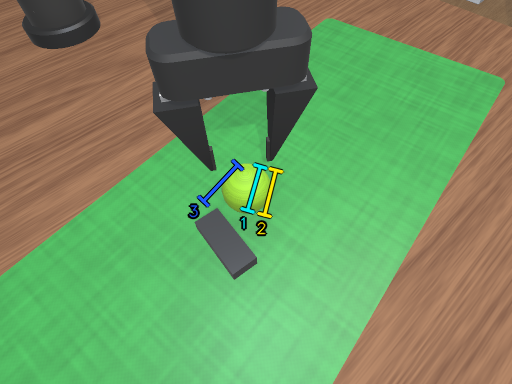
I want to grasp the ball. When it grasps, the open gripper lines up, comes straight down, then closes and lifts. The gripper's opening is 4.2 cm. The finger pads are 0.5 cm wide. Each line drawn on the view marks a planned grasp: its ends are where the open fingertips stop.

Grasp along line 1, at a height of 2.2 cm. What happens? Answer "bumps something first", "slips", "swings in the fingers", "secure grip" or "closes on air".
secure grip

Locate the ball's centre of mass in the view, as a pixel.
(246, 188)
